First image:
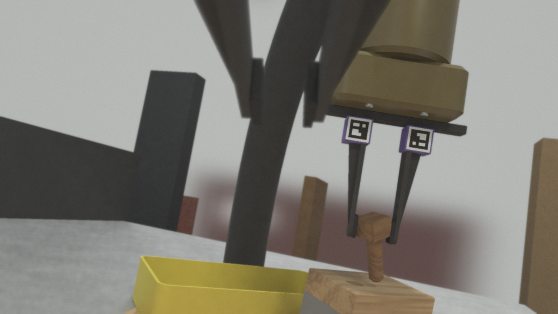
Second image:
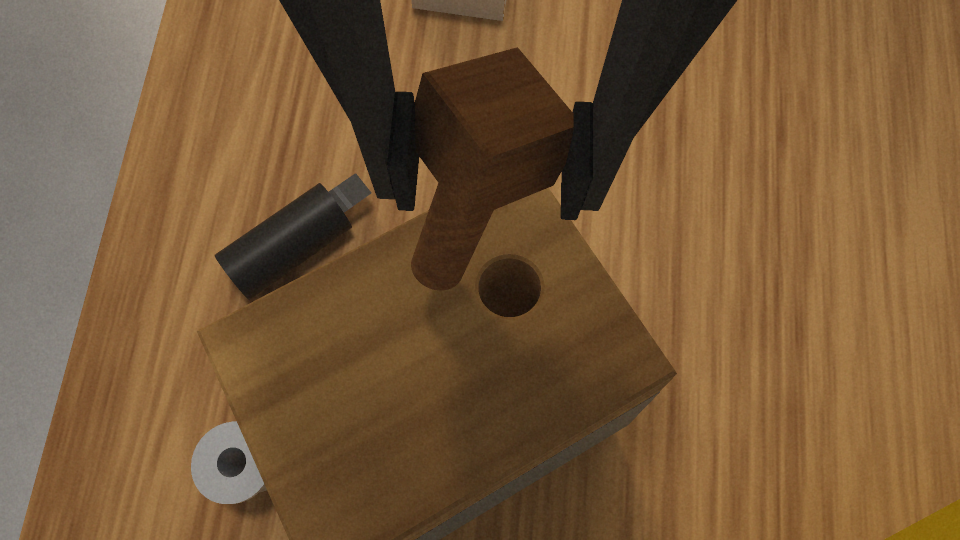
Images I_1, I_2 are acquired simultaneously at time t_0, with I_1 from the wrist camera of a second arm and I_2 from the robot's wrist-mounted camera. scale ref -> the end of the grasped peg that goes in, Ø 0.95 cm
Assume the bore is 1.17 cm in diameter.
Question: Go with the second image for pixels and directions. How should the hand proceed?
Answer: Swing the grasped peg's tail end 18.0° left and 9.6° toward the camera, pivoting on its tip. Move the grasped peg 13 mm right and 2 mm toward the camera. Then push it straight in.
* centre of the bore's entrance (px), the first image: (354, 282)
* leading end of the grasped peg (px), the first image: (376, 280)
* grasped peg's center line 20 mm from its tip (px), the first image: (374, 251)
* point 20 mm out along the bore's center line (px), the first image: (360, 253)
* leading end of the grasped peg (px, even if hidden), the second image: (435, 272)
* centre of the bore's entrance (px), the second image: (509, 286)
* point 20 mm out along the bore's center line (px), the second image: (510, 242)
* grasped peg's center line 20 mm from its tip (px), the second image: (462, 206)
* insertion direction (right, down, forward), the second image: [0.03, 0.37, 0.93]
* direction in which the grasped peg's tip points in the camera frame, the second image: [-0.27, 0.52, 0.81]
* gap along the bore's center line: 5 mm
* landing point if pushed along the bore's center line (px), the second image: (437, 282)
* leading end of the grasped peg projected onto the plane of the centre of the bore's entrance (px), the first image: (374, 287)
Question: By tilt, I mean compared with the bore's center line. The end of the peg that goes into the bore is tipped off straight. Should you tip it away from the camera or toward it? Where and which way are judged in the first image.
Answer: toward
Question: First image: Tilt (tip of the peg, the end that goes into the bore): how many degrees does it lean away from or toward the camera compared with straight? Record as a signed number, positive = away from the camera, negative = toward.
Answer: 15.3°
